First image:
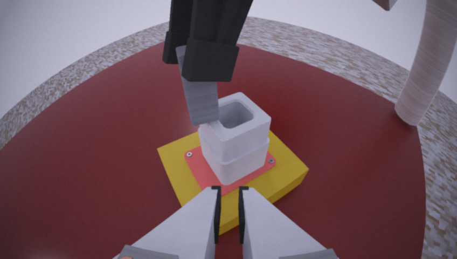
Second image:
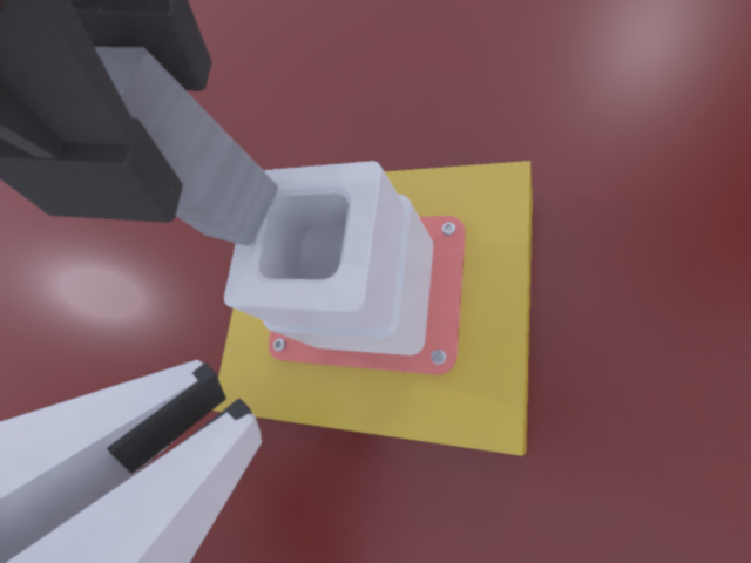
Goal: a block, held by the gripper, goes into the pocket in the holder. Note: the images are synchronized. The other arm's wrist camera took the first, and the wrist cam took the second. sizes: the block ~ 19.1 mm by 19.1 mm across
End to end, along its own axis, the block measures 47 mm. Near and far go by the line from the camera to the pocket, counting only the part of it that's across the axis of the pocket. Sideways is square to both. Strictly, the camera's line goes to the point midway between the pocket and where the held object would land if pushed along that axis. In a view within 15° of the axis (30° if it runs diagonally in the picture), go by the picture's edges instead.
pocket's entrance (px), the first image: (232, 112)
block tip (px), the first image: (203, 114)
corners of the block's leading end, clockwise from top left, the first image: (188, 110), (213, 104), (220, 120), (192, 126)
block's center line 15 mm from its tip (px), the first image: (200, 96)
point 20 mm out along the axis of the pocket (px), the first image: (232, 88)
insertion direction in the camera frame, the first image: [0.01, 0.71, 0.71]
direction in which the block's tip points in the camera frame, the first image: [0.05, 0.73, 0.68]
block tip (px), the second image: (240, 209)
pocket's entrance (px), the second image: (300, 233)
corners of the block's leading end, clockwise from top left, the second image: (229, 175), (281, 184), (252, 247), (200, 234)
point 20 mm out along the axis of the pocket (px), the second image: (257, 198)
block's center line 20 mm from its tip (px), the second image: (190, 169)
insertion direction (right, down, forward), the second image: [0.34, 0.30, 0.89]
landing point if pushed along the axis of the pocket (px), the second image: (243, 212)
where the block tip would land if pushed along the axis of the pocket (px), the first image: (203, 116)

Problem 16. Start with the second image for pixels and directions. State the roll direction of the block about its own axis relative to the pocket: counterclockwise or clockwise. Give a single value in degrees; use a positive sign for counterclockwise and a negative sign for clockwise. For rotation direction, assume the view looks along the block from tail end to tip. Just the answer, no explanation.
-13.5

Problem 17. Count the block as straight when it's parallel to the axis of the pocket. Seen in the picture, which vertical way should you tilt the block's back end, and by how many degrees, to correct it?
Down, 2.2°

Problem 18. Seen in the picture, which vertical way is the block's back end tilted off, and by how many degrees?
Up, 2.2°

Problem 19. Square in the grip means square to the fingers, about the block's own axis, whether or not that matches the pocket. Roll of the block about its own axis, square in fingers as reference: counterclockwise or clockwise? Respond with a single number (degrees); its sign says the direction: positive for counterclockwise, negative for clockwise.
-18.2

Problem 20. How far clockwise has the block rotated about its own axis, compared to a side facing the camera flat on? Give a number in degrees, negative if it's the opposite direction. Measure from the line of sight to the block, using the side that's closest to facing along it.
-20.5

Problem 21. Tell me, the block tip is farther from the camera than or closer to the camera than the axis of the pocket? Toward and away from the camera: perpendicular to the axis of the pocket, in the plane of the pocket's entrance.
farther

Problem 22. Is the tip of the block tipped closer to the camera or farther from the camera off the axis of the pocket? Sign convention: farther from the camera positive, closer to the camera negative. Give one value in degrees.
-2.1

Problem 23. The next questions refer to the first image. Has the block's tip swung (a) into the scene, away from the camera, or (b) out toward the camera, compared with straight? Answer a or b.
b

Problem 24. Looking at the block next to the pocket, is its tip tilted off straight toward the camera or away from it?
Its tip is tilted off toward the camera.
